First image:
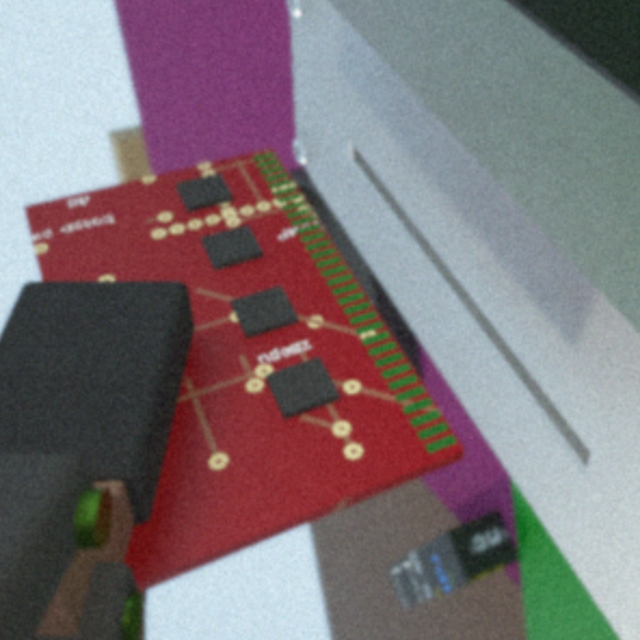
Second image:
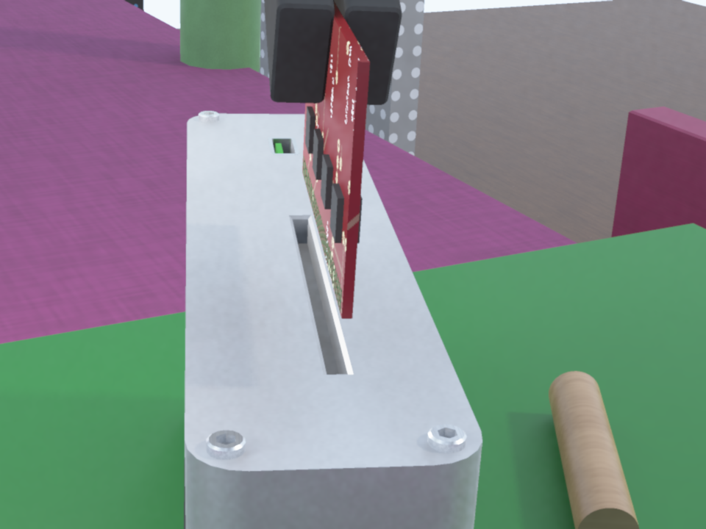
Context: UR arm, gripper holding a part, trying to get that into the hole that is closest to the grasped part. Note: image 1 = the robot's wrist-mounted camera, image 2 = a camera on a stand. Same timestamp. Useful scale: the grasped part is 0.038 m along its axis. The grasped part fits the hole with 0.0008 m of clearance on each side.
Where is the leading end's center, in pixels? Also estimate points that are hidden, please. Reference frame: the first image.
(351, 274)

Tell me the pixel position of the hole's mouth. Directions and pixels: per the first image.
(445, 277)

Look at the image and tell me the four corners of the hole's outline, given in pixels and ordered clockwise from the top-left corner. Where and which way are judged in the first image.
(349, 143), (586, 452), (582, 470), (349, 159)

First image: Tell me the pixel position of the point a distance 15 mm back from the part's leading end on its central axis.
(246, 307)

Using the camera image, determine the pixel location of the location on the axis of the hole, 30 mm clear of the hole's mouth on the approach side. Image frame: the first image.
(233, 342)

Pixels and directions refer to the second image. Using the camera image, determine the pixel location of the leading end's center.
(323, 235)

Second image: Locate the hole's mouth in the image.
(316, 282)

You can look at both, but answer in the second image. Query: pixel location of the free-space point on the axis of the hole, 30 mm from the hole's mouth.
(322, 120)

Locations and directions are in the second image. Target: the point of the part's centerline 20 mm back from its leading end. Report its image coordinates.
(329, 121)

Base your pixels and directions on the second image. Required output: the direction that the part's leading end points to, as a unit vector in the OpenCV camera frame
[-0.06, 0.92, 0.39]

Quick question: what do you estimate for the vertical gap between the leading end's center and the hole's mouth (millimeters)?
11.5

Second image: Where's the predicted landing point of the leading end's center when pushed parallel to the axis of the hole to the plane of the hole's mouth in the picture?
(321, 296)

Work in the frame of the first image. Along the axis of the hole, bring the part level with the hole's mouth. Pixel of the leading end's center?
(425, 253)

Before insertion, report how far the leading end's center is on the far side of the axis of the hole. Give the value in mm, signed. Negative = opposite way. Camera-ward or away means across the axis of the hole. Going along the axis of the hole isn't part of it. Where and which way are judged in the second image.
-5.9

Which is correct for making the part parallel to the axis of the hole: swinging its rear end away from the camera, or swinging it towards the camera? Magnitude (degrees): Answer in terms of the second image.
0 deg

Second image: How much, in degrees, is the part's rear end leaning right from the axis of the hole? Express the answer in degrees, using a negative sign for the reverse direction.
1
